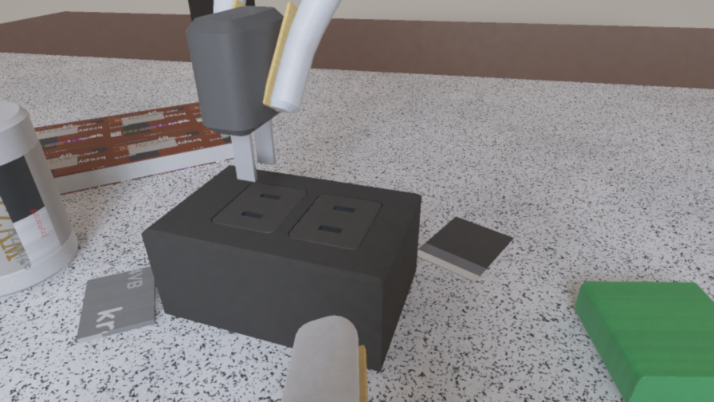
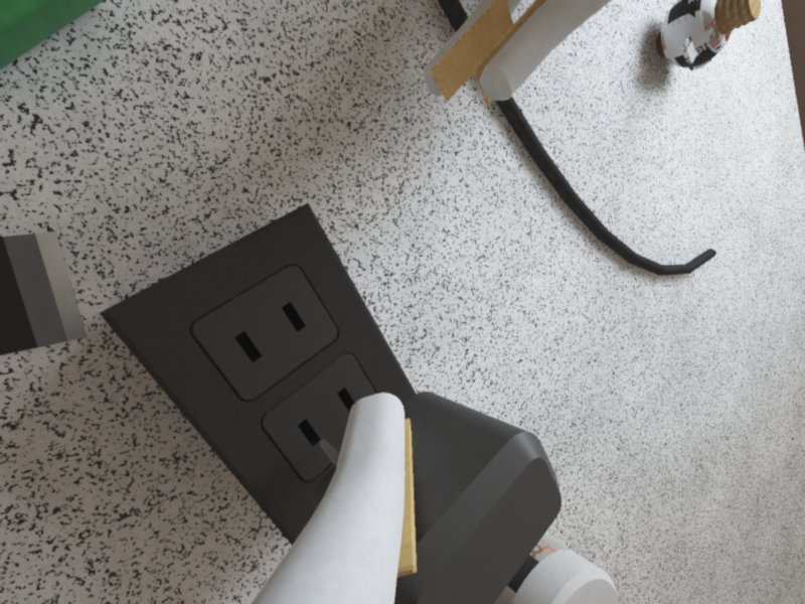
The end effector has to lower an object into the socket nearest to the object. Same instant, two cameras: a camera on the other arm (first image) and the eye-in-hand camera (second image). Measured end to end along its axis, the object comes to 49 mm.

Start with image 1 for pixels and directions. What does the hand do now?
It's lined up and straight, so push it straight in.
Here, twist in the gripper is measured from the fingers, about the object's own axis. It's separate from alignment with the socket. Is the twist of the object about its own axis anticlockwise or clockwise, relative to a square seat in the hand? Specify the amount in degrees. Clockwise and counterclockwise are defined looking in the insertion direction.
Anticlockwise, 10 degrees
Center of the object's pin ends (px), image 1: (257, 171)
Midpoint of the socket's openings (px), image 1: (261, 205)
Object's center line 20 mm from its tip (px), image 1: (250, 112)
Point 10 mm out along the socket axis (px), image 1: (258, 179)
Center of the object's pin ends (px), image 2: (349, 431)
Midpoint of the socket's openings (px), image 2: (329, 416)
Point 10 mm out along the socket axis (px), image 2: (344, 428)
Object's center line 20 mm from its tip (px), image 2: (390, 464)
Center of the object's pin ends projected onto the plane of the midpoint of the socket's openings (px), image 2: (329, 415)
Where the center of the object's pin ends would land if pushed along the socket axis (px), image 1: (262, 205)
